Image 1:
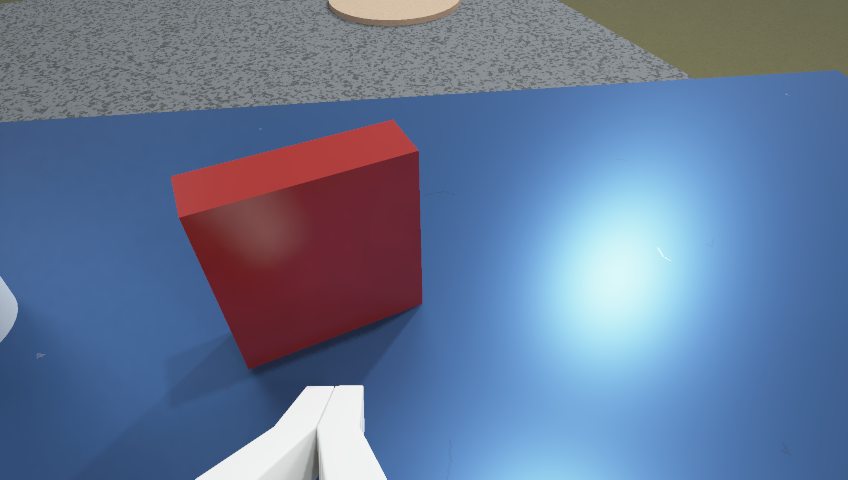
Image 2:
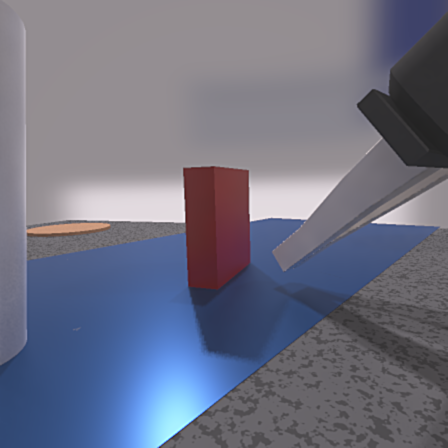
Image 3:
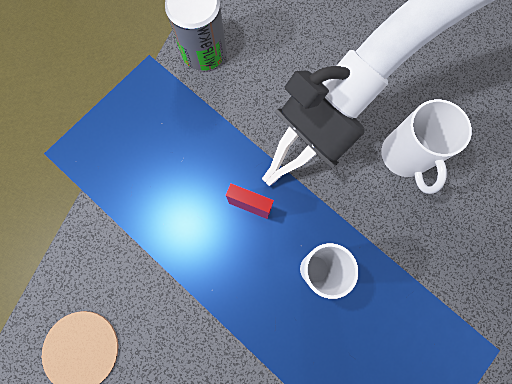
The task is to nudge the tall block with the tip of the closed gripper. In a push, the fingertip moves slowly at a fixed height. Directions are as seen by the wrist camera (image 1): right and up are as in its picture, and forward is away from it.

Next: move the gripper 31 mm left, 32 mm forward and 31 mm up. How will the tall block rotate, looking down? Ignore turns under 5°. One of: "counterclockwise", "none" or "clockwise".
clockwise

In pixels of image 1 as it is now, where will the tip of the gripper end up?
[259, 284]

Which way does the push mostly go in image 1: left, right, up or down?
up
